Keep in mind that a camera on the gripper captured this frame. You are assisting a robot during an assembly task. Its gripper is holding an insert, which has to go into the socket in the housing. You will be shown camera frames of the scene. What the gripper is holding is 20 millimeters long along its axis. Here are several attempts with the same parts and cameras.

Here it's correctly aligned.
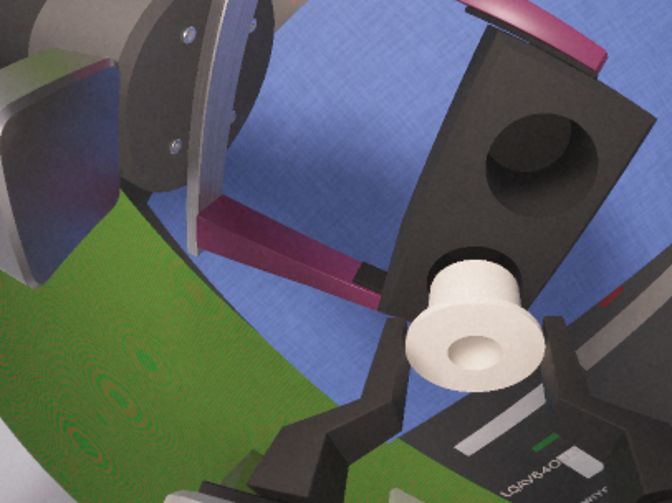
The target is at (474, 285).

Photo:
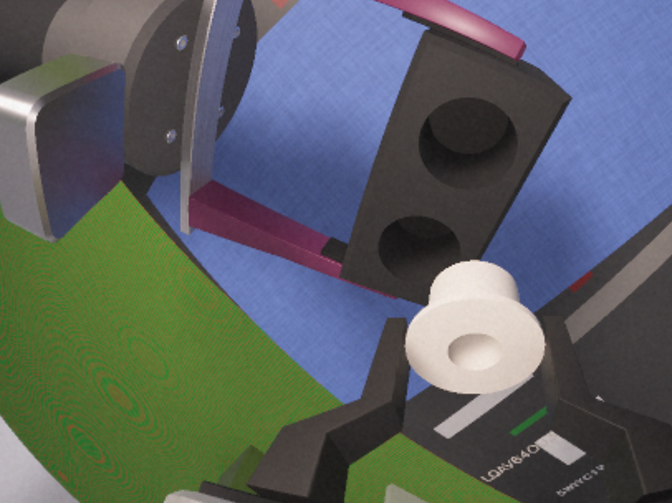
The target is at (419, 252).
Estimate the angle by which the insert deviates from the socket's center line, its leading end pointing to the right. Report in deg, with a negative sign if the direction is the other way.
0.1
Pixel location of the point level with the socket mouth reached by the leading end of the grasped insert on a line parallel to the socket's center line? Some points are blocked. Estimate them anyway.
(473, 252)

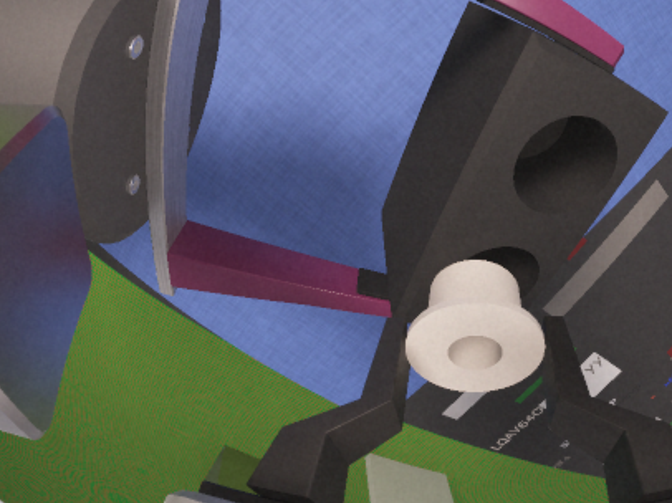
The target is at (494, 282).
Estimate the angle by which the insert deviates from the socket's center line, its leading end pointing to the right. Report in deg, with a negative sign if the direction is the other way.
10.7
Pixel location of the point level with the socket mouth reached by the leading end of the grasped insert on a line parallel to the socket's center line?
(471, 286)

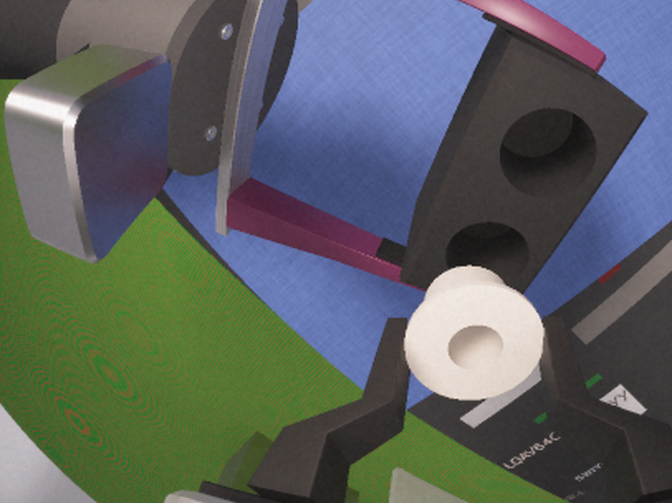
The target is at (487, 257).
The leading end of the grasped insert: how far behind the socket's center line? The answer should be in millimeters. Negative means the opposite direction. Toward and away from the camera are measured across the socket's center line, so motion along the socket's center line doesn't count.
0.3
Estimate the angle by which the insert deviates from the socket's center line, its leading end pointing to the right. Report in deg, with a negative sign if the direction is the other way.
-6.2
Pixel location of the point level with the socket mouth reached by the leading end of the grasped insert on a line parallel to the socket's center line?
(467, 258)

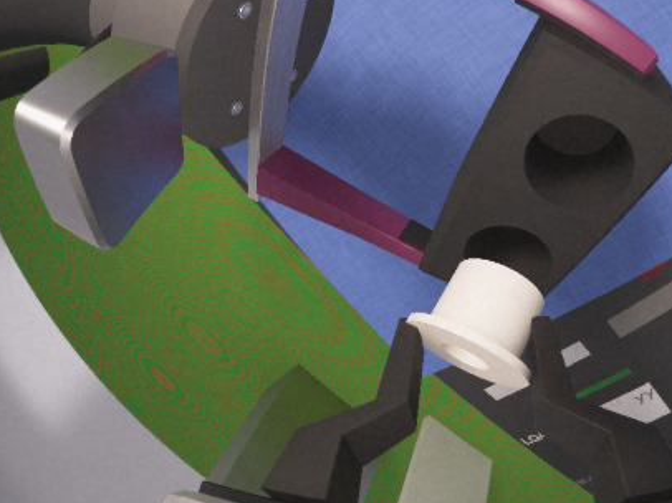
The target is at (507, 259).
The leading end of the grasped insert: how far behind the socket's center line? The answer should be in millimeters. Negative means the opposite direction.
-6.7
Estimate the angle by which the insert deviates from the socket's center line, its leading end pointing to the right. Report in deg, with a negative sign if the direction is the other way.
14.3
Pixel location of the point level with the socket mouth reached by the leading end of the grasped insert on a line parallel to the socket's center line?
(509, 243)

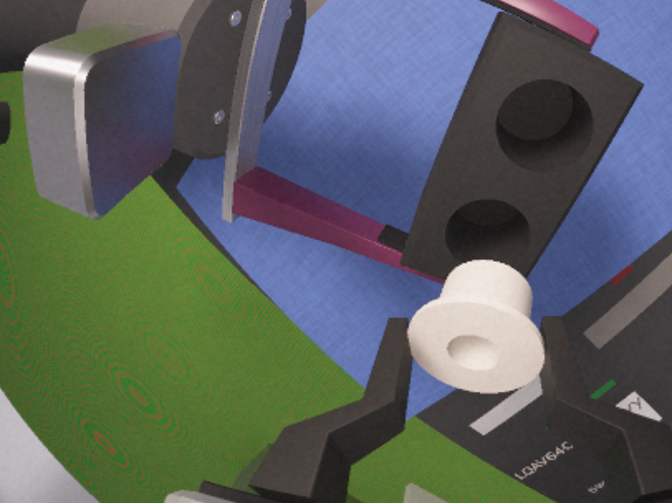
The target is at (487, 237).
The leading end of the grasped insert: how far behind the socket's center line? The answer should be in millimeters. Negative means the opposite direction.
4.1
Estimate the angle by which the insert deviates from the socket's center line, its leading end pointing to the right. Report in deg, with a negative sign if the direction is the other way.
8.9
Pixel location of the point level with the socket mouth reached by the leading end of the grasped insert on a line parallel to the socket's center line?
(488, 248)

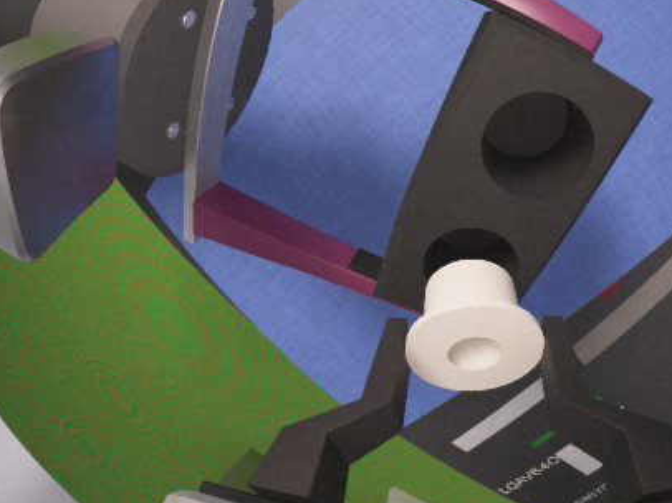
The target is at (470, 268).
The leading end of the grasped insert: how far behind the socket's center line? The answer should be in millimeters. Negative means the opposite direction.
3.8
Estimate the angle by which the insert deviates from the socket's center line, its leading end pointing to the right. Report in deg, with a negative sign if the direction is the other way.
-3.6
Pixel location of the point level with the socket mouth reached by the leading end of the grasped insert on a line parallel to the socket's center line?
(470, 279)
